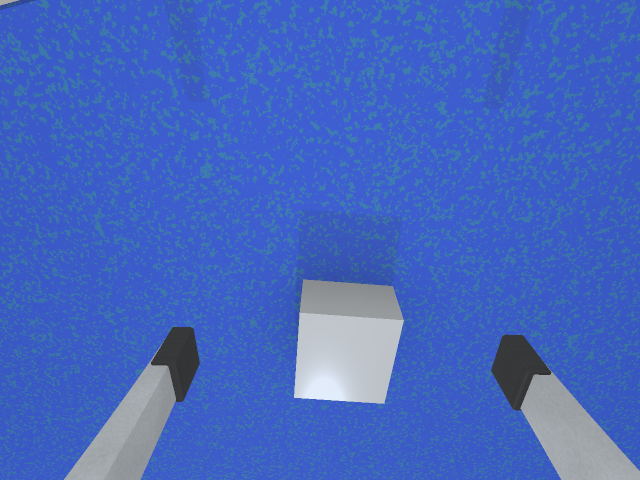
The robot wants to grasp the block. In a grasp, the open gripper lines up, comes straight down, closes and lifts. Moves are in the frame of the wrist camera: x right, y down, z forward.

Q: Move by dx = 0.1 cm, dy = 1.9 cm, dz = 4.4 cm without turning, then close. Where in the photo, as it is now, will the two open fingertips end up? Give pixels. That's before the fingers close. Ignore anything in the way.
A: (232, 356) and (451, 361)

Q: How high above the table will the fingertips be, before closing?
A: 2.7 cm

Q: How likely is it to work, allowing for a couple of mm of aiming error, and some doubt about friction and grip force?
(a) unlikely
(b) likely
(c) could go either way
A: c
